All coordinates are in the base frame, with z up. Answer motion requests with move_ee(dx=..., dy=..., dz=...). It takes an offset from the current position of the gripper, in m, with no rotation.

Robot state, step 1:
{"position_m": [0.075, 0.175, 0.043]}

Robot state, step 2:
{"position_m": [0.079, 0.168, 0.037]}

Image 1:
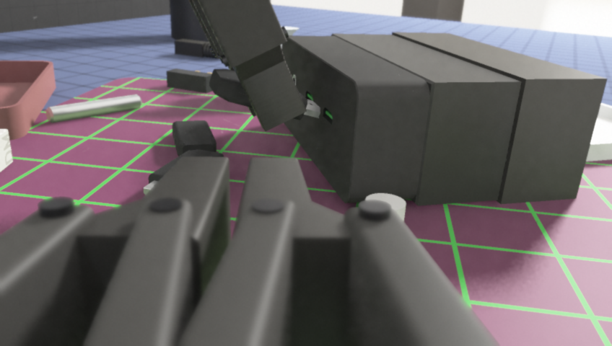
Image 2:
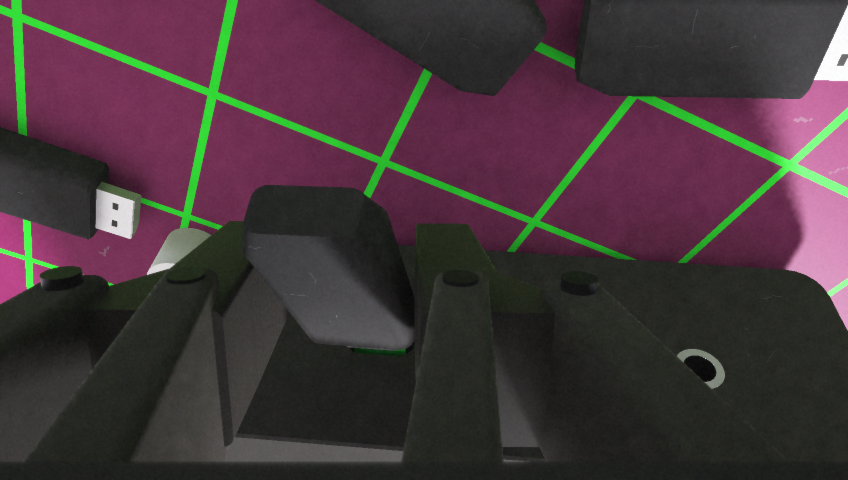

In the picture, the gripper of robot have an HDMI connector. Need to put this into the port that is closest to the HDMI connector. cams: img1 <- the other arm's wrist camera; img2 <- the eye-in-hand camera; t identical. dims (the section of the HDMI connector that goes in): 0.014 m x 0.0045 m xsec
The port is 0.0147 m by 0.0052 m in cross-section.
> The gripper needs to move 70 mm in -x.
move_ee(dx=-0.070, dy=0.000, dz=0.000)
